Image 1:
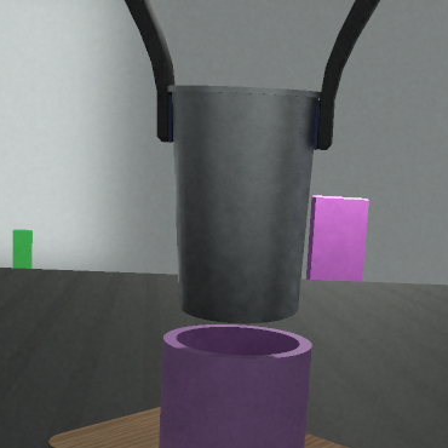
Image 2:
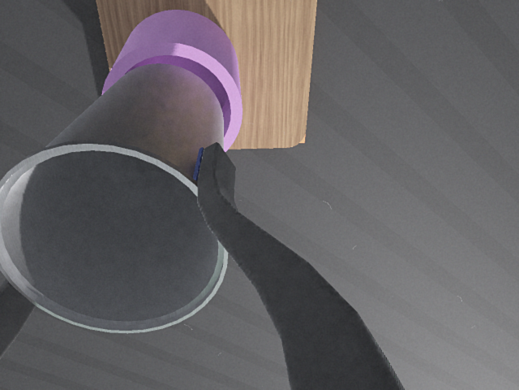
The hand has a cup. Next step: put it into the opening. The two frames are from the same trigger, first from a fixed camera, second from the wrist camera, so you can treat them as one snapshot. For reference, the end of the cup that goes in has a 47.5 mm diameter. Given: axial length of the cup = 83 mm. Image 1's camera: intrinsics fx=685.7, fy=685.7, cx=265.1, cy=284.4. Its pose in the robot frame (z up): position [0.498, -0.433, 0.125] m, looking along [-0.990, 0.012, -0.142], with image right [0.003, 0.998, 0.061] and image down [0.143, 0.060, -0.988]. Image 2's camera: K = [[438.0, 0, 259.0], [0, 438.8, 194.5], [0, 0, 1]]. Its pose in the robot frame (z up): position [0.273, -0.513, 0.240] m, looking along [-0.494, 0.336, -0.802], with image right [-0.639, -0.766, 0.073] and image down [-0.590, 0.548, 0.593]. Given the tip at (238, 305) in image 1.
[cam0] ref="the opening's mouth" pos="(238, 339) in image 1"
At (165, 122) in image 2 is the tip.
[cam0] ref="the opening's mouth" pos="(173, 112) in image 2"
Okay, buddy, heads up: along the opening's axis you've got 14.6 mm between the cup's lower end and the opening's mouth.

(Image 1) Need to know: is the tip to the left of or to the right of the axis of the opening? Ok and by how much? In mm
Left, 0.5 mm
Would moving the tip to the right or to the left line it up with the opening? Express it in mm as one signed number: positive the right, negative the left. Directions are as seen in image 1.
0.5
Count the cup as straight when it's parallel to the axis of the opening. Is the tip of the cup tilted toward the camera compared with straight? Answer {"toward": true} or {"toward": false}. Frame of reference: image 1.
{"toward": false}
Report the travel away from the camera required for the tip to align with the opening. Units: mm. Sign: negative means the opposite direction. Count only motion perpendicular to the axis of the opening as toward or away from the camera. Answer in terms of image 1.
3.1
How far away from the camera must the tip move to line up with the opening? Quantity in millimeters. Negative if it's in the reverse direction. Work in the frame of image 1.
3.1
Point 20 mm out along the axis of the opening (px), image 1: (240, 291)
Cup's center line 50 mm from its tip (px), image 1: (242, 180)
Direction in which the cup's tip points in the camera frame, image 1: [-0.04, 0.97, 0.24]
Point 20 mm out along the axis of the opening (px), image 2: (169, 134)
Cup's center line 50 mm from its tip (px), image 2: (139, 183)
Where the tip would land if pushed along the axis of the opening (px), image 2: (168, 107)
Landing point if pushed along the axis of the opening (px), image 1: (236, 341)
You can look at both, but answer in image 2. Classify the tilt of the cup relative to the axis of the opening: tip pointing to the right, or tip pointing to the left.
Right
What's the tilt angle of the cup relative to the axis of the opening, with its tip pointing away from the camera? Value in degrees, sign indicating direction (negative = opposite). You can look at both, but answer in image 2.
4.2
